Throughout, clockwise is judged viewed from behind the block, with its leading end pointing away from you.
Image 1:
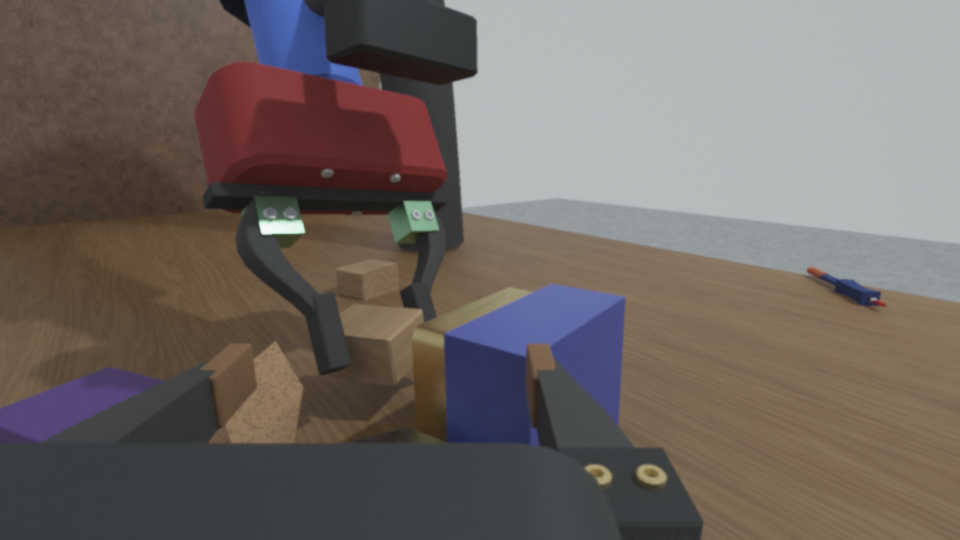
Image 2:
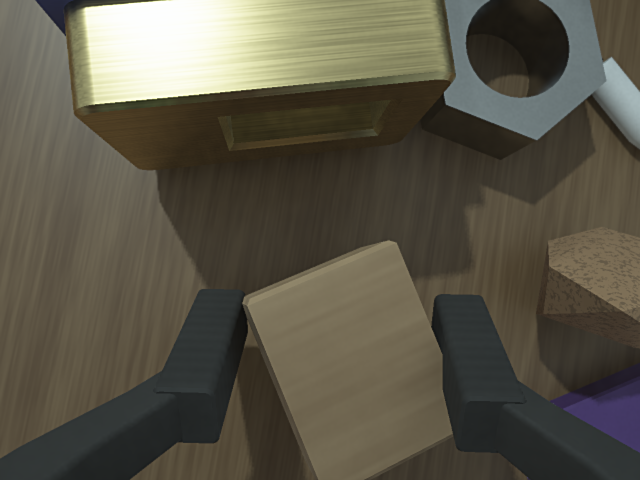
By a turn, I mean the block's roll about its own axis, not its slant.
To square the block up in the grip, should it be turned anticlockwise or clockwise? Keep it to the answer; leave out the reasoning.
anticlockwise

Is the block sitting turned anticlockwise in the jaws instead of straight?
no
